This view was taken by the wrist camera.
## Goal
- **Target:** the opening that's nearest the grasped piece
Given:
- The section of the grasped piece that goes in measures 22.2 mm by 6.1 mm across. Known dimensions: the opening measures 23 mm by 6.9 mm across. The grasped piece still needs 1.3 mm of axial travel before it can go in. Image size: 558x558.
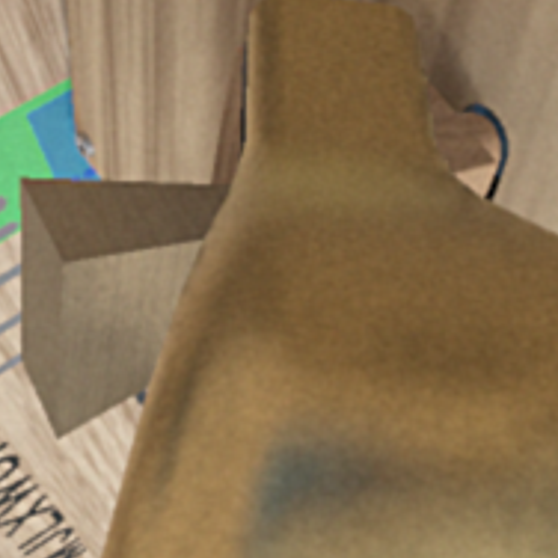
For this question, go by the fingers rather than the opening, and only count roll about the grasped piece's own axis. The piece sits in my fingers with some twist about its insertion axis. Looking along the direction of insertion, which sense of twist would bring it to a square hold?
Counterclockwise

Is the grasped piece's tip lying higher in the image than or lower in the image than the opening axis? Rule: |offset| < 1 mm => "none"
none

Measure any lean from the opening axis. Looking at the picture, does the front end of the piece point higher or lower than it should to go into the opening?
lower

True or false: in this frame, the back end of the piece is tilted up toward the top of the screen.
True

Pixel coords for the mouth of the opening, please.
[465, 194]

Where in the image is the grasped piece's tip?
[458, 201]

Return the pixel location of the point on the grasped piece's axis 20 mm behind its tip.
[285, 249]

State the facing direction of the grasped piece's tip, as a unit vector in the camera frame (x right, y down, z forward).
[0.88, -0.25, 0.40]

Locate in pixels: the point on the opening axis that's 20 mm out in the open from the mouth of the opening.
[305, 272]

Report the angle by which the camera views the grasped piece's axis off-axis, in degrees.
56

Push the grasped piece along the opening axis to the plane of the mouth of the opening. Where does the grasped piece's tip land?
[467, 196]

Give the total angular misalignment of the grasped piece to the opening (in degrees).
9
